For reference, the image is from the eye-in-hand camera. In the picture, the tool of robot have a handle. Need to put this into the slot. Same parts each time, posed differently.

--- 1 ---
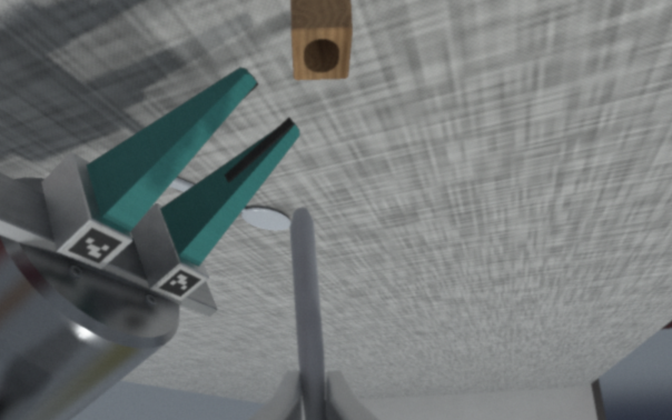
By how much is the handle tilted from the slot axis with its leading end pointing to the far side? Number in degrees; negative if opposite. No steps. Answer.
-3

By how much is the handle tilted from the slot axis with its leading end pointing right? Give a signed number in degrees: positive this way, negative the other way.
-3

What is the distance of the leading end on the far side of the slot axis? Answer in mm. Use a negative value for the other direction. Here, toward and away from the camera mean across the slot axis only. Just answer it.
-3.2

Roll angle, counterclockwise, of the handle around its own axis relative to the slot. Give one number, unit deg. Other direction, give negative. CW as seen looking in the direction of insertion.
-25
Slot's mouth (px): [321, 56]

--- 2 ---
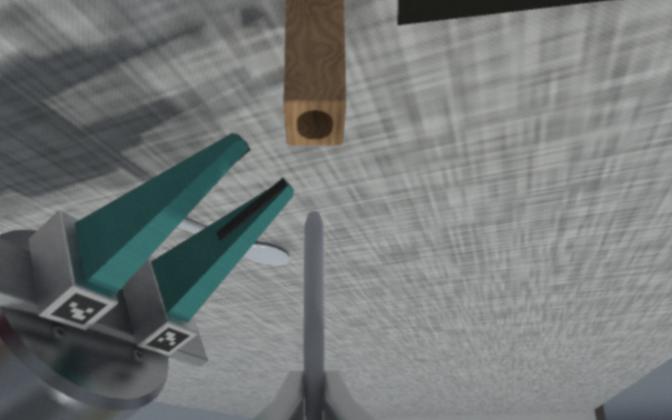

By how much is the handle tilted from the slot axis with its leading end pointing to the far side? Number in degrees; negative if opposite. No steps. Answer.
0

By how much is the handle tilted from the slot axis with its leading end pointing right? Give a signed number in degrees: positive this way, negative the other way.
0

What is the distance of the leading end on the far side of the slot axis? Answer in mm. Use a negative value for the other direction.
-1.8

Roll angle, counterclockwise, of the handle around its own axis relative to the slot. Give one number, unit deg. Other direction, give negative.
0
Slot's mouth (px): [314, 125]

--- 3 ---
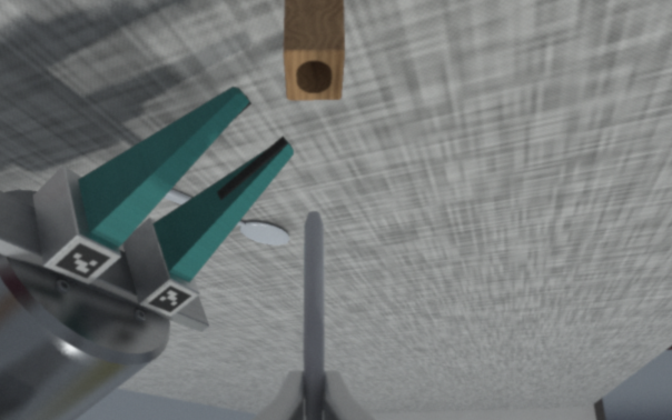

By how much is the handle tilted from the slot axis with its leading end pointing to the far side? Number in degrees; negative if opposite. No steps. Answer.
0

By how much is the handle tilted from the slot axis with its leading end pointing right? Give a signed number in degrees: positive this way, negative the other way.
0

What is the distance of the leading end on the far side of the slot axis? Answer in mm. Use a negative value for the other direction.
0.0

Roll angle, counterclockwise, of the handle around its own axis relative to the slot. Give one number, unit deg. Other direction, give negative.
0
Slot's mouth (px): [314, 77]

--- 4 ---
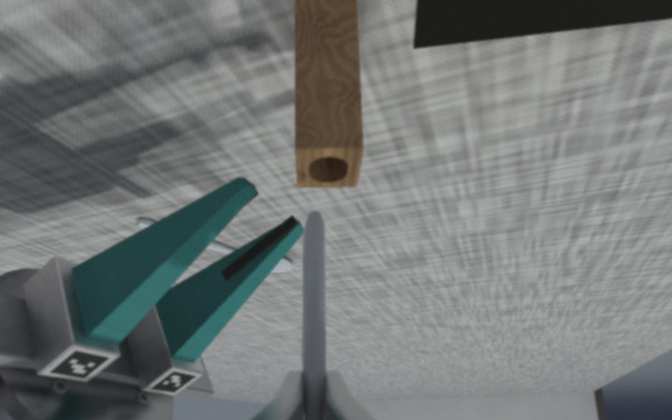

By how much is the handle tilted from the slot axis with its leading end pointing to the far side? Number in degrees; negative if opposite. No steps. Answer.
+3

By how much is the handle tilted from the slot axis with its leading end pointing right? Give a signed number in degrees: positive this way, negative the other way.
+1

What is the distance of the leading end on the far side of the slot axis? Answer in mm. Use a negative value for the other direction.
+2.9

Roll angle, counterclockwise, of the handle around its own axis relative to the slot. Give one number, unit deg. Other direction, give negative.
-16
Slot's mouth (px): [328, 170]

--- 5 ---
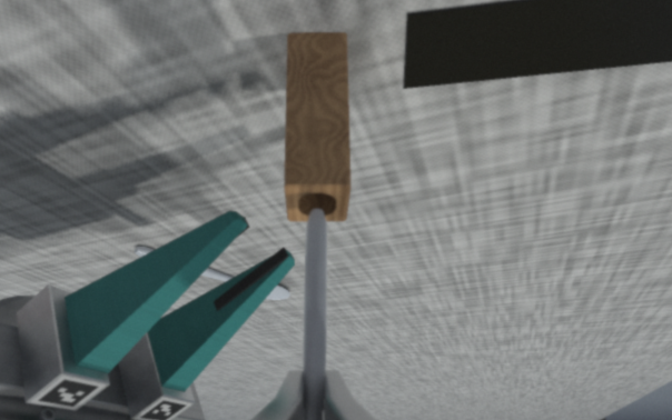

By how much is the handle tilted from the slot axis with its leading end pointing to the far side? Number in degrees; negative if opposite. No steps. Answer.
-2

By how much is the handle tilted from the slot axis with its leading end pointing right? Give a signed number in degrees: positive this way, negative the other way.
+1

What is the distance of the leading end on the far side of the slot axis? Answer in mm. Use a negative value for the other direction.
-3.8

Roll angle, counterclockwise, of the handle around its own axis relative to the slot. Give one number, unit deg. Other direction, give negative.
-10
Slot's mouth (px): [317, 205]

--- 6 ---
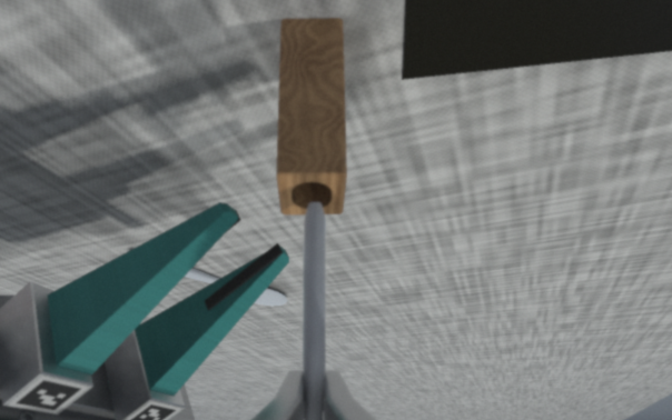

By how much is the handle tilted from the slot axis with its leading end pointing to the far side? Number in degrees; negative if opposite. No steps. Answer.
-11

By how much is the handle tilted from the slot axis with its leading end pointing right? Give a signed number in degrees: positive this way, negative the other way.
0

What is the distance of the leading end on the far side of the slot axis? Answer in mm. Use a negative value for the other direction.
-3.6

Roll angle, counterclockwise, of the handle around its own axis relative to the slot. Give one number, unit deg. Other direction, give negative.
-7
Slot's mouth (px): [311, 196]

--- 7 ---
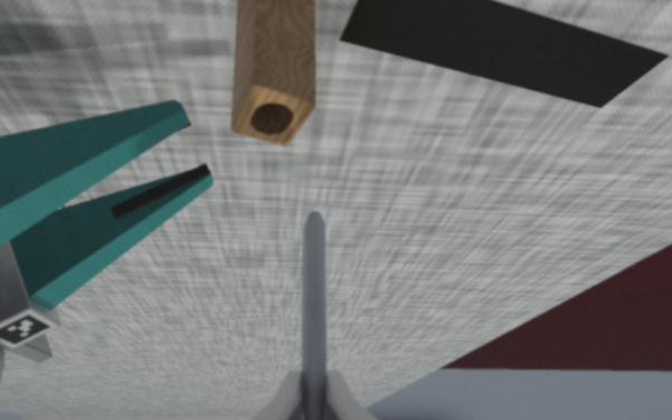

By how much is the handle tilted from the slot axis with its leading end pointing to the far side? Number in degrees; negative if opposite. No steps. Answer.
0

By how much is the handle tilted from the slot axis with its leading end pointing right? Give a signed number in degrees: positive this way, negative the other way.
0

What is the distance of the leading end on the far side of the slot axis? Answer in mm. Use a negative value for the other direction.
+8.6

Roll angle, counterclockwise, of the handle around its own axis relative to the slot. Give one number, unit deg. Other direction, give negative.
+3
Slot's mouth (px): [271, 119]
